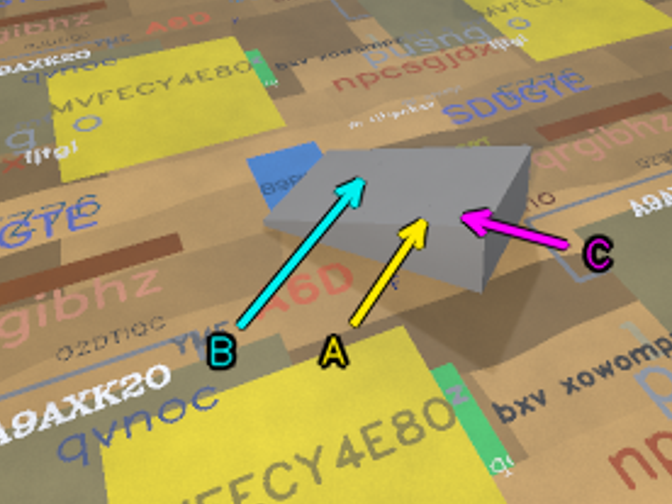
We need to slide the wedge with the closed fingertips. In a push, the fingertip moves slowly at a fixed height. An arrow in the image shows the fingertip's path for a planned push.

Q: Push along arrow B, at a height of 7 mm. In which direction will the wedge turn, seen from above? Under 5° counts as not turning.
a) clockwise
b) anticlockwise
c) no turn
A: a
